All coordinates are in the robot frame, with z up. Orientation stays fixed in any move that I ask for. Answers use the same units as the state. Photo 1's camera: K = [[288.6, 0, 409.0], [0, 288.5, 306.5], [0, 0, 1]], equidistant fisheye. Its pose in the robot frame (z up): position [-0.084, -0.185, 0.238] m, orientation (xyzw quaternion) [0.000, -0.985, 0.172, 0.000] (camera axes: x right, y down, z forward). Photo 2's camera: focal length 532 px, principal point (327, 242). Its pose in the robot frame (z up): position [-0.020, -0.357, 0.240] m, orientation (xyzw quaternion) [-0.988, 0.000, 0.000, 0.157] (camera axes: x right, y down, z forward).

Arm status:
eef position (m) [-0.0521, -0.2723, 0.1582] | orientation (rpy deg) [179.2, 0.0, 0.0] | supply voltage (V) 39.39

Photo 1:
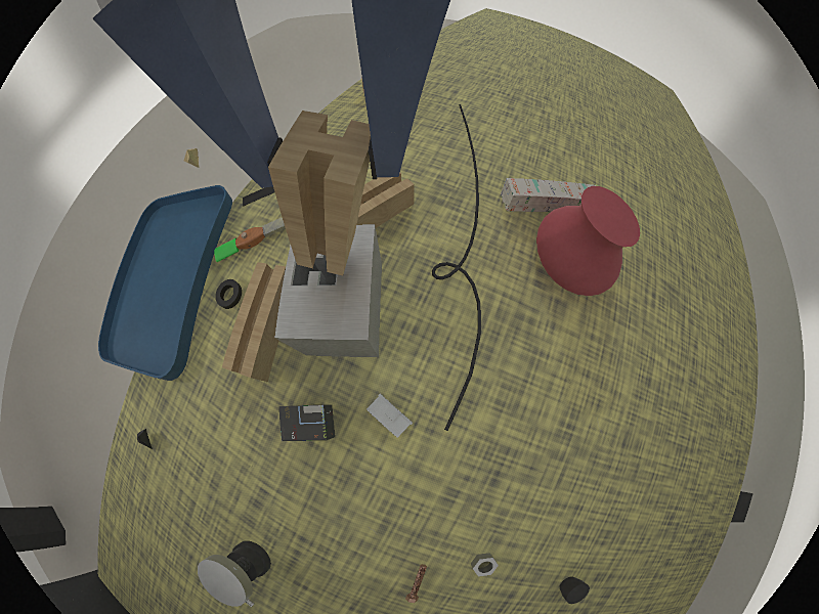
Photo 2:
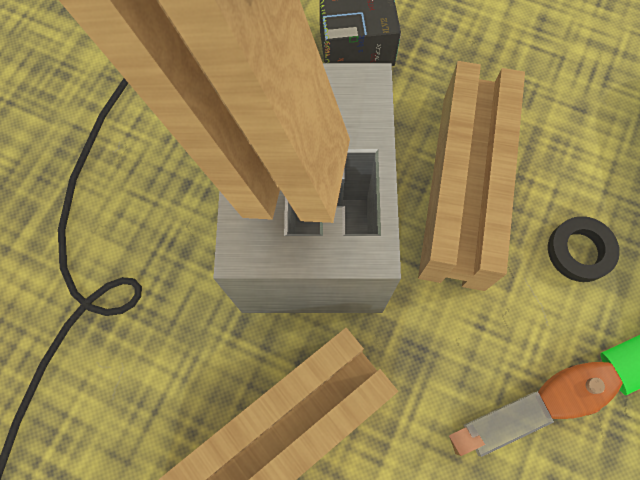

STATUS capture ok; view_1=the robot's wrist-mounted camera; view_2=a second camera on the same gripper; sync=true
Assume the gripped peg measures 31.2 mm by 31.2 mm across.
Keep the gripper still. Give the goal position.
[-0.0521, -0.2723, 0.1582]
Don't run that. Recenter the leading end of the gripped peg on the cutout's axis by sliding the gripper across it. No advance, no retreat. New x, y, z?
[-0.0401, -0.2699, 0.1582]
